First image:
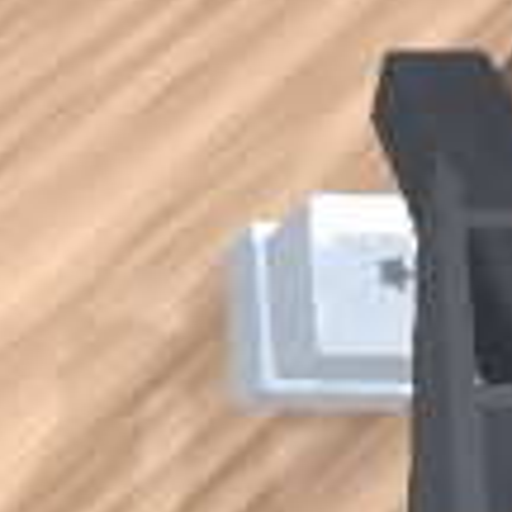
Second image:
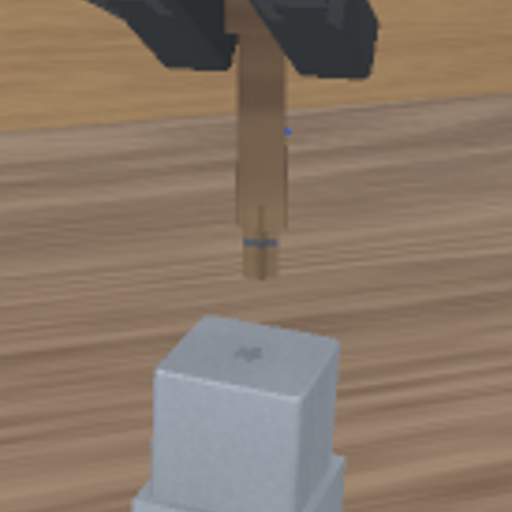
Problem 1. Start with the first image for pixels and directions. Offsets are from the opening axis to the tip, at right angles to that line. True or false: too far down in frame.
False
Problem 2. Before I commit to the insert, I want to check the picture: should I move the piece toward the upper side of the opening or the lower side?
Move it toward the lower side in the picture.
